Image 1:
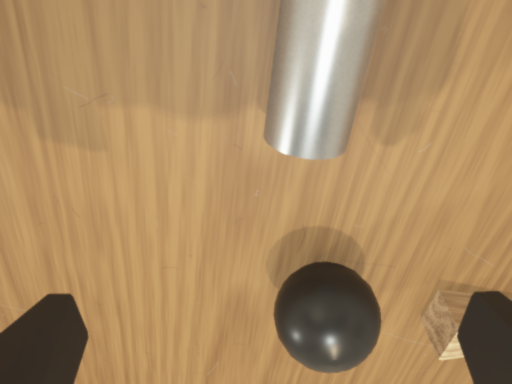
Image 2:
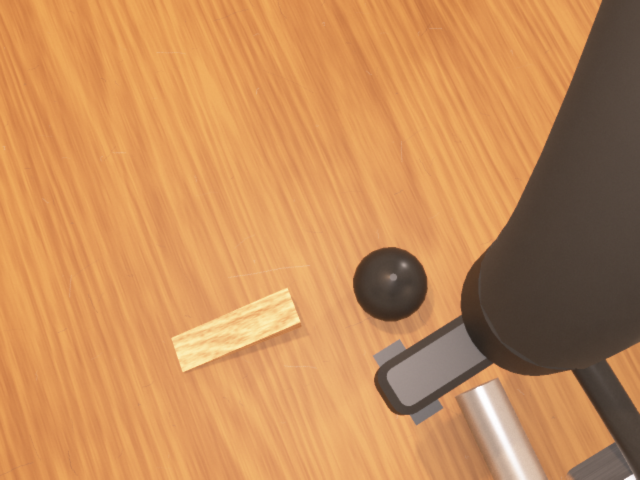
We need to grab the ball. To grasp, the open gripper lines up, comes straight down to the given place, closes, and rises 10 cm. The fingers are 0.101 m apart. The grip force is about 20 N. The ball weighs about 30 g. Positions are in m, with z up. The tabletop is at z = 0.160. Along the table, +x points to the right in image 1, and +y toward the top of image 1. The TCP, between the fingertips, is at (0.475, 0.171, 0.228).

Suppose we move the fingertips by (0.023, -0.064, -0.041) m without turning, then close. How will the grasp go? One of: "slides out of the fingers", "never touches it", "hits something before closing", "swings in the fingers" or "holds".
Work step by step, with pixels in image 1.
Open fingertips: (204, 338) and (432, 337)
Their height above the table: 0.027 m
Way in: clear.
The fingers overlap it by 0.019 m from their tips.
Width at the pads: 0.044 m
Once gripped, the pads press on it about 10° from head-on.
Weight: about 30 g
Center of mass: (326, 315), 0.010 m horizontally from the middle of where it's gripped
The pads can hold that.
Answer: holds
